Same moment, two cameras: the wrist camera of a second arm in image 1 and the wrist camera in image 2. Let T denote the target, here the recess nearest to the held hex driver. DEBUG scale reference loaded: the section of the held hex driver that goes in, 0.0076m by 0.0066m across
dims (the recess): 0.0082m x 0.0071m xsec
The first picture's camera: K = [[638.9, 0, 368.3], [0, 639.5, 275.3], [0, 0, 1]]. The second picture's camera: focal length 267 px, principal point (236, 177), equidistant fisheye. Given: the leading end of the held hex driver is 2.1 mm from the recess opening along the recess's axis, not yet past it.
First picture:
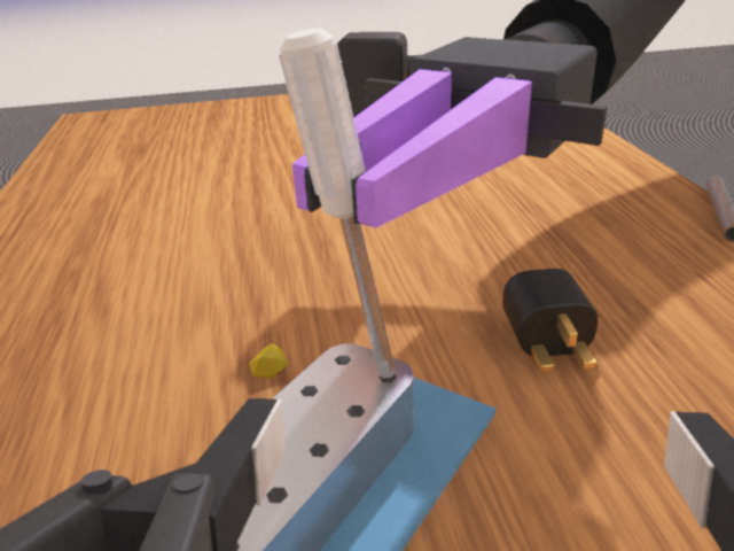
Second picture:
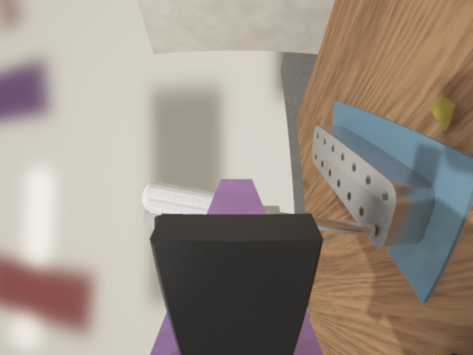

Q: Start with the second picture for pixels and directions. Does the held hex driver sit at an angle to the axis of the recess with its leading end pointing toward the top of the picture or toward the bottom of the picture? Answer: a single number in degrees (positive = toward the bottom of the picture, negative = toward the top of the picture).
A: 9
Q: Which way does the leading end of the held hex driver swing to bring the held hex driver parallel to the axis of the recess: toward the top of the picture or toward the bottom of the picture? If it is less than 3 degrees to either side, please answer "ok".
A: up
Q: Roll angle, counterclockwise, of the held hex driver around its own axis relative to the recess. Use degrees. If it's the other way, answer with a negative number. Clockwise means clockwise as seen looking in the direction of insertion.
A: 0
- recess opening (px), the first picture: (387, 377)
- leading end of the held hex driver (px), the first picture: (387, 373)
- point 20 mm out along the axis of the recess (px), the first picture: (386, 340)
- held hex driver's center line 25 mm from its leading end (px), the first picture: (376, 328)
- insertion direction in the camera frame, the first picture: [0.04, 0.86, 0.51]
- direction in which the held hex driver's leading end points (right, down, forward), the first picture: [0.20, 0.84, 0.50]
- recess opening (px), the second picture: (376, 230)
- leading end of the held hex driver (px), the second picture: (373, 230)
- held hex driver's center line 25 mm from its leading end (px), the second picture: (338, 226)
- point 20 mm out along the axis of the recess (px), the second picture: (348, 232)
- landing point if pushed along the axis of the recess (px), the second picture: (376, 230)
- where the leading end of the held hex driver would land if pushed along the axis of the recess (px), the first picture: (387, 377)
